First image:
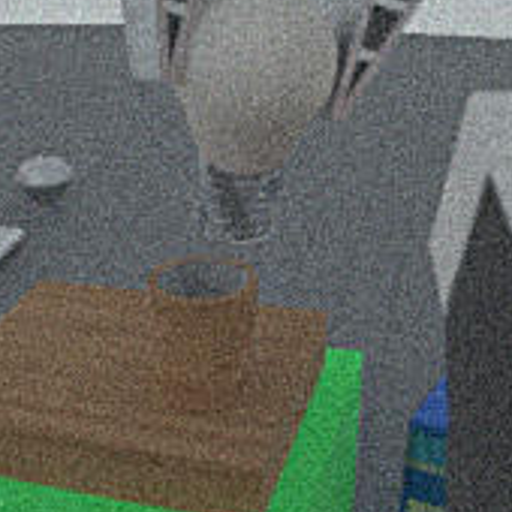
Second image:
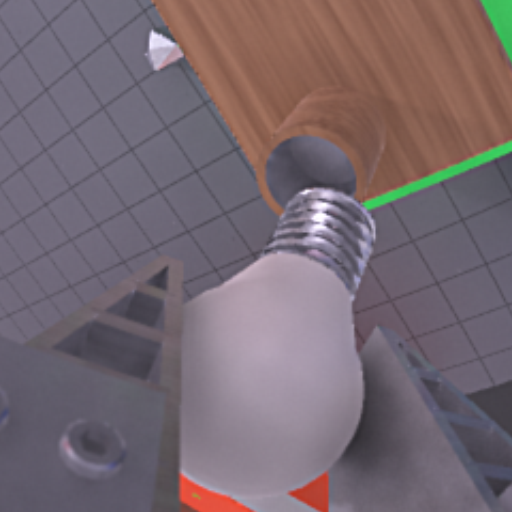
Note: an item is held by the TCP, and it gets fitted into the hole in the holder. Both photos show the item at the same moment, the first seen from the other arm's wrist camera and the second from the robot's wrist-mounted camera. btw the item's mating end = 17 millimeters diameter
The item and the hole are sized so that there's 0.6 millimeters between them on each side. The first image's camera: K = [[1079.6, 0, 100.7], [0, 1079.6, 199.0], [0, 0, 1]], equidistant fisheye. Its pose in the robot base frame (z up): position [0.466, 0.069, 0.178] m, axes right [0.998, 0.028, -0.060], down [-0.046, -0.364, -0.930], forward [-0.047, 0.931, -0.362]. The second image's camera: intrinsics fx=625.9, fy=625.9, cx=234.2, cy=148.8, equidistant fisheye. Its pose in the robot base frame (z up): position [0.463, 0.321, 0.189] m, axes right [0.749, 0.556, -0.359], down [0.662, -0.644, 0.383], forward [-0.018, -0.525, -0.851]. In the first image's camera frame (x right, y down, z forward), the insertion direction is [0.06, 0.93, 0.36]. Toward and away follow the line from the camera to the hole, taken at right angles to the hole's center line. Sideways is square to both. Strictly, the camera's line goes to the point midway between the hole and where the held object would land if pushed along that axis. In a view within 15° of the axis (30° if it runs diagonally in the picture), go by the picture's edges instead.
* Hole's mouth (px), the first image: (202, 278)
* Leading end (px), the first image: (234, 223)
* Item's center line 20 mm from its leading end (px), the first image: (244, 135)
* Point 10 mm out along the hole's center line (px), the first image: (201, 232)
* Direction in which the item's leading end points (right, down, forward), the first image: [-0.02, 0.83, 0.56]
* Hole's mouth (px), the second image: (310, 179)
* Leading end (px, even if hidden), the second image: (331, 222)
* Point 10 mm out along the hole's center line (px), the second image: (295, 203)
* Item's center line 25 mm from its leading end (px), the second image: (281, 330)
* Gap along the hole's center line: 1.06 cm
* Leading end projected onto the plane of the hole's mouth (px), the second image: (344, 195)
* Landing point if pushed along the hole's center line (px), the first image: (235, 271)

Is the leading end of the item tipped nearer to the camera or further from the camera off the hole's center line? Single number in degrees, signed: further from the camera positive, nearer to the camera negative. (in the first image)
12.1

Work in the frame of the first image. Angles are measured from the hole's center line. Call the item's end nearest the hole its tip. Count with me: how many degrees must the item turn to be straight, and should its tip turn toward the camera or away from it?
12.1 degrees, toward the camera.

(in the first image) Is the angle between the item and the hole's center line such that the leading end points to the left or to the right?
Left

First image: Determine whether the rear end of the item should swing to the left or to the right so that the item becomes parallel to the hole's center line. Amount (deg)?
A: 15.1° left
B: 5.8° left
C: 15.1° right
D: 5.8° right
B

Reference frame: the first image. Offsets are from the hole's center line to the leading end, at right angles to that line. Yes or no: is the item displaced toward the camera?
No

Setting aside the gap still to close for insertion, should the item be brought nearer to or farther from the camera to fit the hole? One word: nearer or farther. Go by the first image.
nearer

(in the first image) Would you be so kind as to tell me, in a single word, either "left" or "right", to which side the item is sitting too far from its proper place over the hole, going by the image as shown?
right
